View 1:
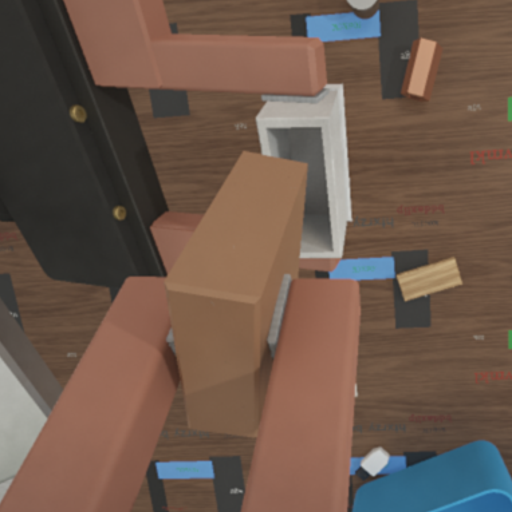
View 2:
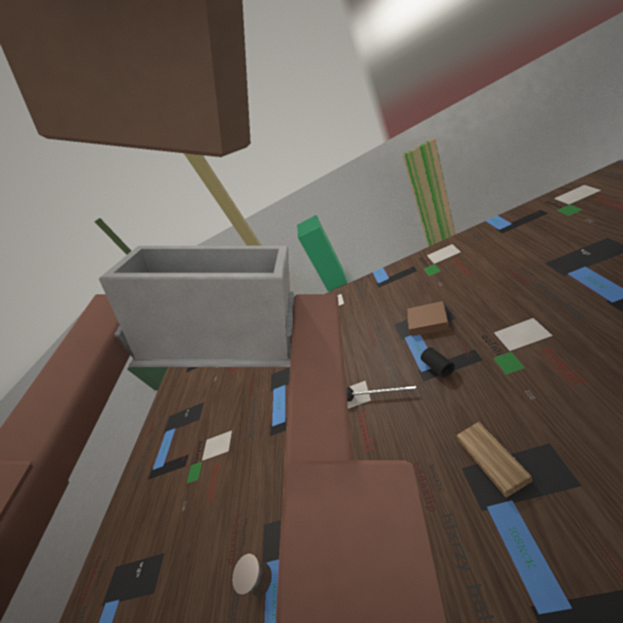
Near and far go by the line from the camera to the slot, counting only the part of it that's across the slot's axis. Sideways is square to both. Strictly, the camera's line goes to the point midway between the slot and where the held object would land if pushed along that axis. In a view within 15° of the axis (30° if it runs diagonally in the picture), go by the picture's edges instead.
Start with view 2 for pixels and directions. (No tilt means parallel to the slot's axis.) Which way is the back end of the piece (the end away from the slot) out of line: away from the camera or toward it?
Toward it
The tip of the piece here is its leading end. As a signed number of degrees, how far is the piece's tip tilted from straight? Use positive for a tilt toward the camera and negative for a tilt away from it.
-3°
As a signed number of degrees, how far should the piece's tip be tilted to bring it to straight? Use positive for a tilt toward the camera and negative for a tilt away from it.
+3°
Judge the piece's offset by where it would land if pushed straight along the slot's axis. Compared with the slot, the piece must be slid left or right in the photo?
Right
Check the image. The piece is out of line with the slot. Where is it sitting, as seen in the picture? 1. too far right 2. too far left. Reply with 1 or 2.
2
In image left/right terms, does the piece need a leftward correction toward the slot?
No
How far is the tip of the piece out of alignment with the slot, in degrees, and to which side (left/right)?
2 degrees, left
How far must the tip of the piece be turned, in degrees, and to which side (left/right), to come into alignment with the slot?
2 degrees, right
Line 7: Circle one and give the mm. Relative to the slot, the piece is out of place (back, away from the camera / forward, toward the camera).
Forward, toward the camera, 0.9 mm
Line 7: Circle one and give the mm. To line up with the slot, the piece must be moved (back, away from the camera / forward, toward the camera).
Back, away from the camera, 0.9 mm
